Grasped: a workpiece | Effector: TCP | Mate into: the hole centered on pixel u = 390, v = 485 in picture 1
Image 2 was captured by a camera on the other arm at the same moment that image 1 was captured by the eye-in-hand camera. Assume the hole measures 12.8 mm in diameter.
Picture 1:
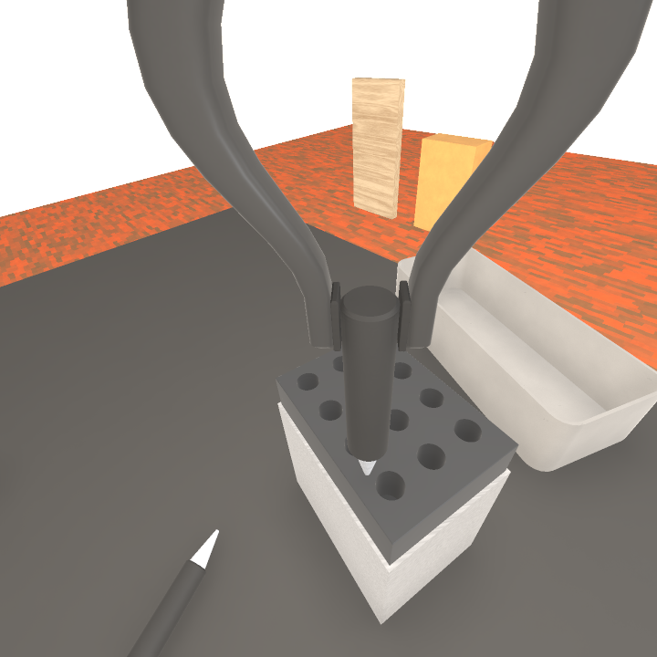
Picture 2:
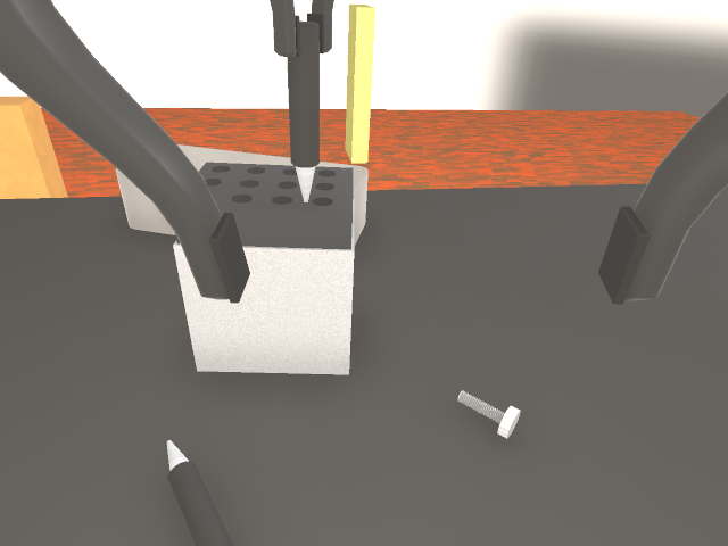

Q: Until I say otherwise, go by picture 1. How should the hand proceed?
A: Shift the workpiece 10.2 mm to the right and 3.2 mm toward the viewer. Then push it straight in.
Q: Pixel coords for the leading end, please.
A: (367, 472)
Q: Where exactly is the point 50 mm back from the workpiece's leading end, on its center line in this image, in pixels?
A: (368, 401)
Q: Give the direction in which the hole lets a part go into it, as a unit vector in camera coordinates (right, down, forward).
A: [0.06, 0.76, 0.65]
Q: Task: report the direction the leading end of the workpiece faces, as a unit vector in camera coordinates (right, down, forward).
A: [0.06, 0.76, 0.65]
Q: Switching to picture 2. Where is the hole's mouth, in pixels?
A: (322, 201)
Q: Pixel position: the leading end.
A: (306, 201)
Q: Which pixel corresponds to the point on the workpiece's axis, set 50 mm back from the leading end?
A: (304, 114)
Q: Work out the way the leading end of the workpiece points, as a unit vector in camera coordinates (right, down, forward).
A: [-0.05, 0.85, 0.53]
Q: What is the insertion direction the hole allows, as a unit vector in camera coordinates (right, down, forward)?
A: [-0.05, 0.85, 0.53]
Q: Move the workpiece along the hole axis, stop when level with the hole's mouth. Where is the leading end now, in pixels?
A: (306, 204)
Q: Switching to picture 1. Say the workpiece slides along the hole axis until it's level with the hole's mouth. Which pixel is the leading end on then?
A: (367, 475)
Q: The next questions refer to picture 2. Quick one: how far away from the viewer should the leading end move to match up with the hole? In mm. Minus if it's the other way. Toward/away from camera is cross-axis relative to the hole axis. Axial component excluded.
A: 4.7
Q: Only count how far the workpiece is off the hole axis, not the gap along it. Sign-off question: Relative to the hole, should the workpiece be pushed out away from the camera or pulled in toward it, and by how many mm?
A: Out away from the camera, 4.7 mm
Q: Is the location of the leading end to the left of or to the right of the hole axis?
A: left
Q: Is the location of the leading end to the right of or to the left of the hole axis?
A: left
